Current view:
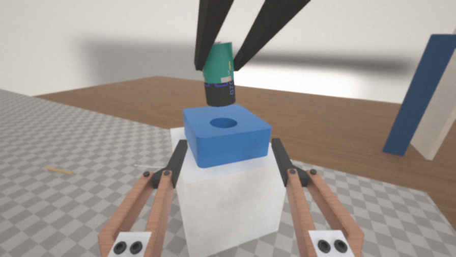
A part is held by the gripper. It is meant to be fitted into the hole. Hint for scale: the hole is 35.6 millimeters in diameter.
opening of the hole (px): (223, 122)
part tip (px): (221, 101)
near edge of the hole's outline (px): (223, 128)
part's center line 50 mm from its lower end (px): (216, 54)
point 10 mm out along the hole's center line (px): (223, 115)
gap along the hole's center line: 32 mm
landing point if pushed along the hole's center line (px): (220, 127)

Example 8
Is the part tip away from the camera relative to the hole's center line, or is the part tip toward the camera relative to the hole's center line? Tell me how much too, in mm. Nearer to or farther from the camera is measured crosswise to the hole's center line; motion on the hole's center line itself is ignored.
Can't tell exactly from this view: probably between 18 mm toward and 3 mm toward. A closer look or another angle would help.

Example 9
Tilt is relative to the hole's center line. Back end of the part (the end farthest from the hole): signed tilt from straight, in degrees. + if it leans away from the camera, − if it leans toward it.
-3.9°

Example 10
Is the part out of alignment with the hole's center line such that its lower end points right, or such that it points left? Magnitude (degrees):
right, 6.2°

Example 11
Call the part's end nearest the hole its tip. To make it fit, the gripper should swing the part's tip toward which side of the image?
Left
